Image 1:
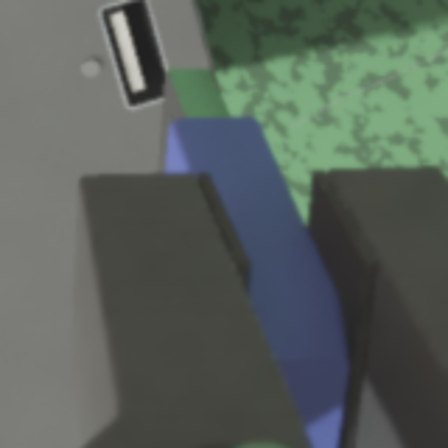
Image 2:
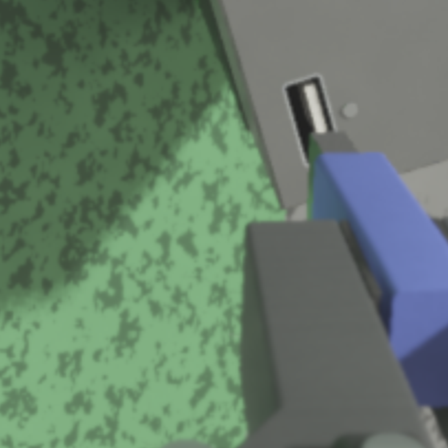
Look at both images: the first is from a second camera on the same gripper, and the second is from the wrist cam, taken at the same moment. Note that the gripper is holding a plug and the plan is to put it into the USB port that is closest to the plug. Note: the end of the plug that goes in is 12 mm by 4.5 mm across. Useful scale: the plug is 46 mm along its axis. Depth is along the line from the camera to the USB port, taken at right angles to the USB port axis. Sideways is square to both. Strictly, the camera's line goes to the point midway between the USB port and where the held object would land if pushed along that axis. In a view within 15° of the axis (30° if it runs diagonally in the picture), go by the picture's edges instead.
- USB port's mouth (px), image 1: (136, 52)
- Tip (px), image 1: (183, 120)
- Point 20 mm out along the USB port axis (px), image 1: (171, 137)
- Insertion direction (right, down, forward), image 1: [-0.03, -0.43, 0.90]
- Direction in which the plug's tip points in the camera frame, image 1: [-0.03, -0.48, 0.88]
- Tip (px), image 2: (325, 176)
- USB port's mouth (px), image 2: (312, 120)
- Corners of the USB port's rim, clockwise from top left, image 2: (284, 86), (319, 75), (341, 154), (306, 165)
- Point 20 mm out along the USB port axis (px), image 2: (343, 180)
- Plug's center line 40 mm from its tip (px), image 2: (408, 321)
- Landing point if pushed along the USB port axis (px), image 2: (300, 124)
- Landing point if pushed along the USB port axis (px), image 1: (152, 48)

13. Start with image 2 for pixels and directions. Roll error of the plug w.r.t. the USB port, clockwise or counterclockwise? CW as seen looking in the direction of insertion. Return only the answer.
Clockwise

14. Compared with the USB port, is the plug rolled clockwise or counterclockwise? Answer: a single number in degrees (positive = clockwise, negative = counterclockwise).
17

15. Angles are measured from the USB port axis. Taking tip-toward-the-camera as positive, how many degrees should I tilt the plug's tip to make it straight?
3 degrees

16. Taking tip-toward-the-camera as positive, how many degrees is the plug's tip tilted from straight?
-3 degrees
